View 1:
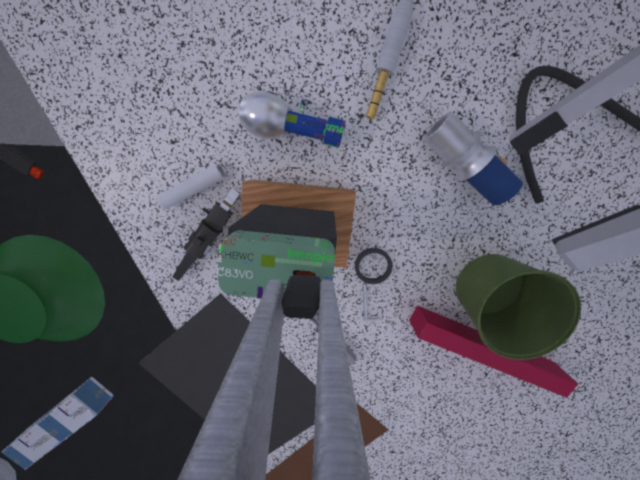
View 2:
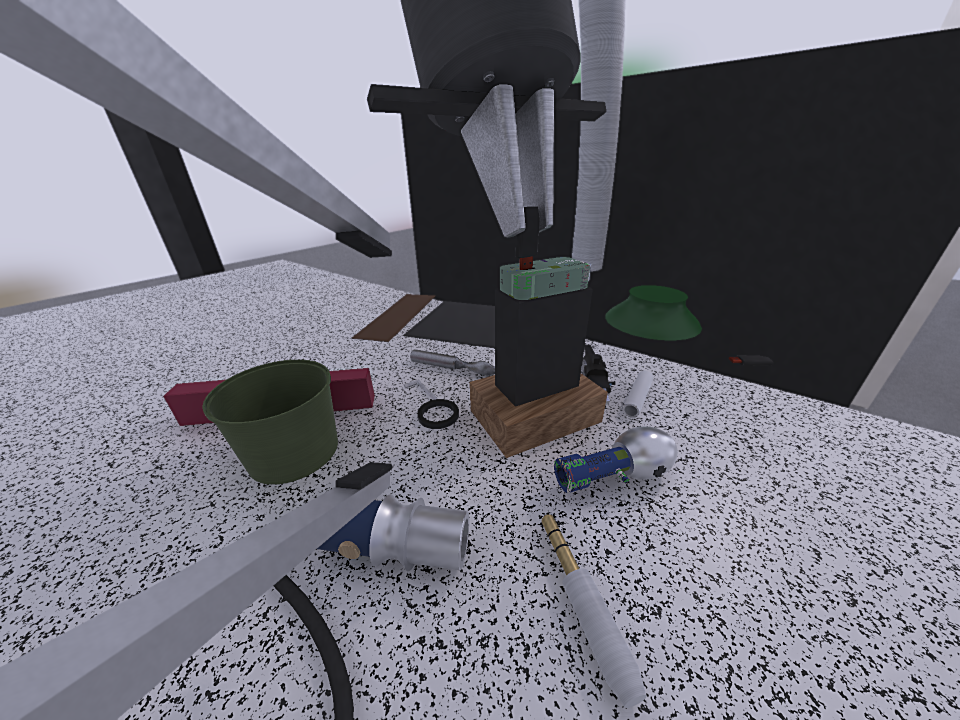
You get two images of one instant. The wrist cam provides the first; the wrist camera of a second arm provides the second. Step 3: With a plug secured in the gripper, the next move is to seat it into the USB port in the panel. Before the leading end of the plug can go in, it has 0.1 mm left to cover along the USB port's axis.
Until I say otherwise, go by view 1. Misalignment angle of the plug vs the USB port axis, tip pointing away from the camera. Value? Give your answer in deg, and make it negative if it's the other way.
0
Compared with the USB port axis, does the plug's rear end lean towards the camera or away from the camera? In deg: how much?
0 degrees
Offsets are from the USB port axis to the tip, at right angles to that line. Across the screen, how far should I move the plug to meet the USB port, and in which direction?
2 mm to the left
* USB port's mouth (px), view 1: (302, 273)
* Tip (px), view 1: (306, 274)
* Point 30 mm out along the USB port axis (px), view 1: (294, 309)
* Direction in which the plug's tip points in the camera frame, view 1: [0.03, -0.27, 0.96]
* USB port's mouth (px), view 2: (528, 268)
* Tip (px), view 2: (526, 268)
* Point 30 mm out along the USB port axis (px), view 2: (531, 210)
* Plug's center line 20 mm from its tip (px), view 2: (527, 230)
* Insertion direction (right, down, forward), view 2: [0.02, 0.87, 0.49]
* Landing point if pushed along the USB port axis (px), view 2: (525, 269)
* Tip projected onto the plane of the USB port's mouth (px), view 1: (306, 274)
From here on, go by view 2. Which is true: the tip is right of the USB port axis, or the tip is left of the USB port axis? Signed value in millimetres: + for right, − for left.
-1
